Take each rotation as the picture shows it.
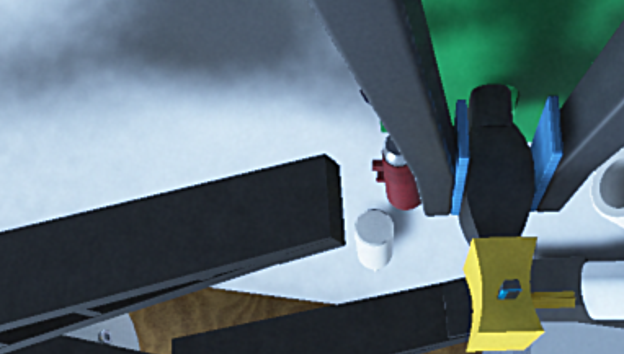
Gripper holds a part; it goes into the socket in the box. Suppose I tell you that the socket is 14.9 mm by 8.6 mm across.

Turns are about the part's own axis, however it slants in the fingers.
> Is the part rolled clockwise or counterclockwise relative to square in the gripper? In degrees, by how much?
clockwise, 1 deg
